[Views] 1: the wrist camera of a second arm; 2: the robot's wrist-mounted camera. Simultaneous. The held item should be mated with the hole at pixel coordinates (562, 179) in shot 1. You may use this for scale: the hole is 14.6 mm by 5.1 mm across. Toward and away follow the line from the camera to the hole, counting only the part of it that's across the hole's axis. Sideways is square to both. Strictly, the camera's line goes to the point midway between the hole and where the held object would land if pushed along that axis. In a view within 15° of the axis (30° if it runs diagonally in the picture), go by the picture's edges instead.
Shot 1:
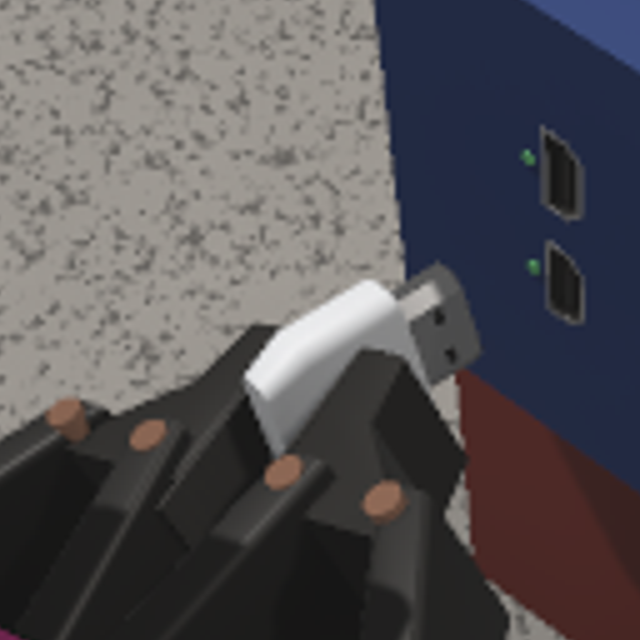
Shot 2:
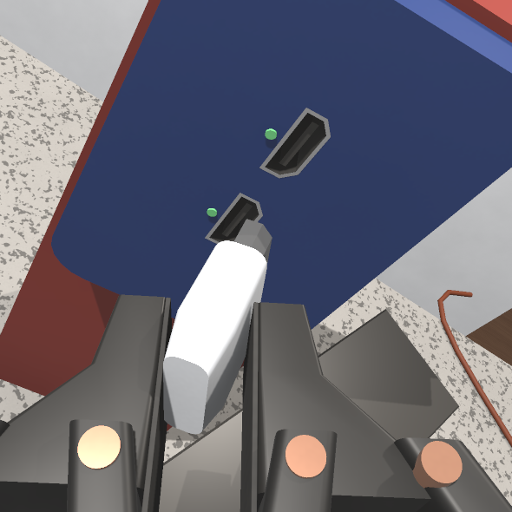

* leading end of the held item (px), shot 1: [463, 312]
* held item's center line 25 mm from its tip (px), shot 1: [295, 416]
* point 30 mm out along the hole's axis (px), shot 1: [400, 333]
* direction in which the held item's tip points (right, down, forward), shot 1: [0.78, -0.47, 0.41]
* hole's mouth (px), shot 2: [297, 147]
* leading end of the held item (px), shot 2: [255, 254]
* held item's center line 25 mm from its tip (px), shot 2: [194, 375]
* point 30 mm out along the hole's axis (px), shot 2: [275, 283]
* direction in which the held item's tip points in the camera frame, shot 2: [0.33, -0.58, 0.74]
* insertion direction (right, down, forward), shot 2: [0.17, -0.70, 0.69]
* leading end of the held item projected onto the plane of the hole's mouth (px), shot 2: [271, 177]
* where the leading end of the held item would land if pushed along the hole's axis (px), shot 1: [561, 219]
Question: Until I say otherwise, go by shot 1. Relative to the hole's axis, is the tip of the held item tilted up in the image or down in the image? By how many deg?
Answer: down, 12°
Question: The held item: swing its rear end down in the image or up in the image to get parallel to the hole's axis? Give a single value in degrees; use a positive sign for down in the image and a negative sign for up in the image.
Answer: 12
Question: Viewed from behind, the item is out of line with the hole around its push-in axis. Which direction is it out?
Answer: Counterclockwise
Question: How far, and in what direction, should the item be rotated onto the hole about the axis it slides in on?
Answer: 23 degrees clockwise
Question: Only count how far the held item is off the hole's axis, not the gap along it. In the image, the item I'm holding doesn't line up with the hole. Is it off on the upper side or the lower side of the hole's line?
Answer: lower
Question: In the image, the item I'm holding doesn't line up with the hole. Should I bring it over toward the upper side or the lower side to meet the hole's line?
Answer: upper
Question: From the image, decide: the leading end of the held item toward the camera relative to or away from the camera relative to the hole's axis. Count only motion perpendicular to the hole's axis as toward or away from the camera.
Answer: away
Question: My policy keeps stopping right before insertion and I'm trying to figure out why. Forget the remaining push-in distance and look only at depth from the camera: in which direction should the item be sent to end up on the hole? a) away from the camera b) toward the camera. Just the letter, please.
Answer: b
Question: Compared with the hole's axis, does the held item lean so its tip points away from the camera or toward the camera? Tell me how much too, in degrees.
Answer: toward, 4°
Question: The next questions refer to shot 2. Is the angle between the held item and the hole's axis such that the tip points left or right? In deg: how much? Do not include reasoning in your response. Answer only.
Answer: right, 10°
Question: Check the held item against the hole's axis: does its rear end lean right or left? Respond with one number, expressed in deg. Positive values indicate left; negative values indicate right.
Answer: 10
